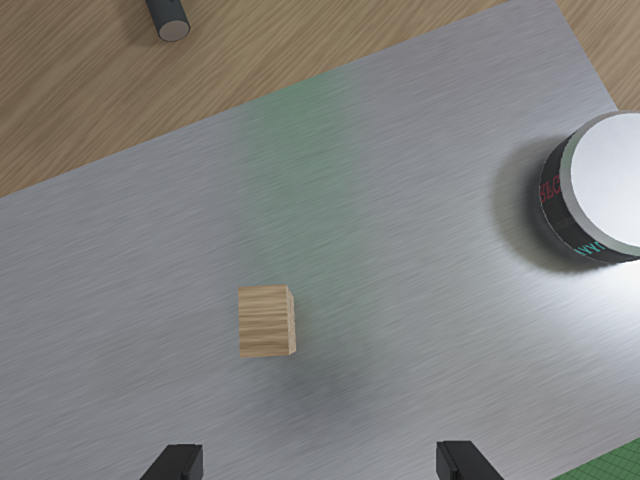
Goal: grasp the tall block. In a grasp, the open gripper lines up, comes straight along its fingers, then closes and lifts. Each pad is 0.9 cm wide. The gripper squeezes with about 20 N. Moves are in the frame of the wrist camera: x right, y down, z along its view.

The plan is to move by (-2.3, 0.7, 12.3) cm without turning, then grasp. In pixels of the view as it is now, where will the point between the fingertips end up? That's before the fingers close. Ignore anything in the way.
(276, 369)

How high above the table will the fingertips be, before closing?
2.1 cm

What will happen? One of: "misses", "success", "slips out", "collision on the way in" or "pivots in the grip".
misses

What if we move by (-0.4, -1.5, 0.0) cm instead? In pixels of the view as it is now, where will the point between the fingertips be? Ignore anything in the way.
(305, 406)

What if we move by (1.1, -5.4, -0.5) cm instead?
(360, 270)
